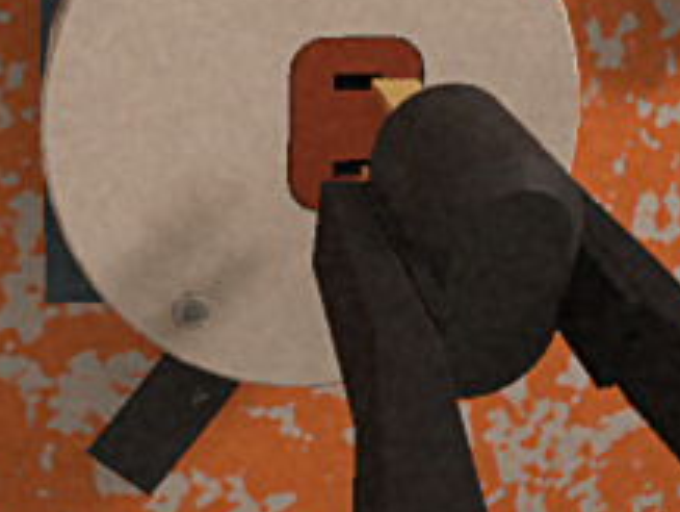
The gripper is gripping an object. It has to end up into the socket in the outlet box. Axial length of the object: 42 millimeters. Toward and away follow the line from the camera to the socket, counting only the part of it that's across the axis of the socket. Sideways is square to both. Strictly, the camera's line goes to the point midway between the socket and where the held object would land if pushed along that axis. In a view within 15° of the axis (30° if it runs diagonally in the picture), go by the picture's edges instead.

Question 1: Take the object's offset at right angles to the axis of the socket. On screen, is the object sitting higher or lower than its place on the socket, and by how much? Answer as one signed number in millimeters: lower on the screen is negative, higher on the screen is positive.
+1.8 mm

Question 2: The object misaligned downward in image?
No

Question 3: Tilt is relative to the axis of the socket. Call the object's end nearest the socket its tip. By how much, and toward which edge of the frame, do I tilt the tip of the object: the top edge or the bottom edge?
12° toward the bottom edge
